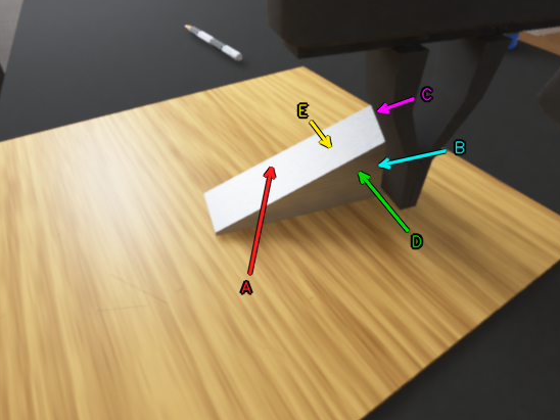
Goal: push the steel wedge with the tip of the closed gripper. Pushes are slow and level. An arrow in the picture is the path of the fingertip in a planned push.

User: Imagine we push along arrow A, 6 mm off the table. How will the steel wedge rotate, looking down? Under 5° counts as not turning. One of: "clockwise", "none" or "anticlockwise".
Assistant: clockwise

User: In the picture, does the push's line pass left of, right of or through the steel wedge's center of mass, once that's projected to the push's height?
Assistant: Left of it

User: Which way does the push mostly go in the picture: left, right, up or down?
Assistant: up

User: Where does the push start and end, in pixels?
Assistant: From (250, 273) to (271, 168)
